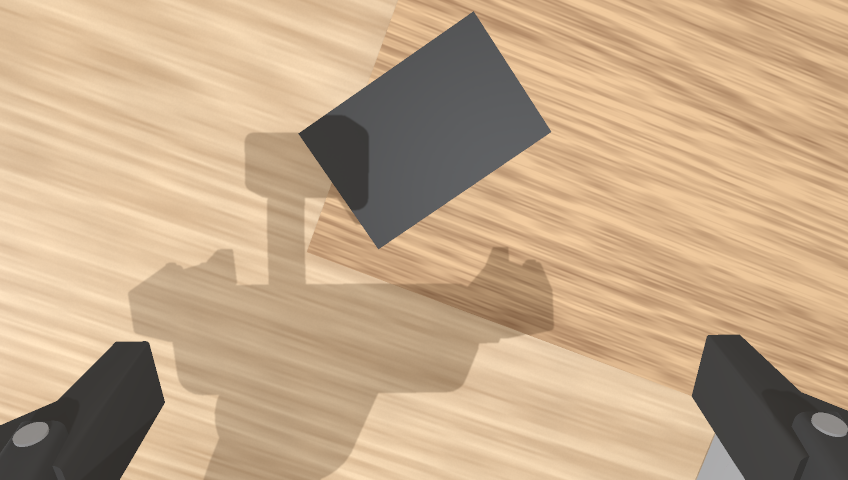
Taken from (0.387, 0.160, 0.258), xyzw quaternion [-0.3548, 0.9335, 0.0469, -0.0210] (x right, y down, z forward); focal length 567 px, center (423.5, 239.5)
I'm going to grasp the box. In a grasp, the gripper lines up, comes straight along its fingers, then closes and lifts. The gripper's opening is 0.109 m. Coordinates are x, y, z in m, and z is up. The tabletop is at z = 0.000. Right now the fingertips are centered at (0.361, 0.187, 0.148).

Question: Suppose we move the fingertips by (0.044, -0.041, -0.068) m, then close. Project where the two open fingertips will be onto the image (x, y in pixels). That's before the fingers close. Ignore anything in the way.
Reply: (232, 111) and (584, 108)

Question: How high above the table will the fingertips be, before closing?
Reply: 0.080 m

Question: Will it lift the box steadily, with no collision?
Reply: Yes.
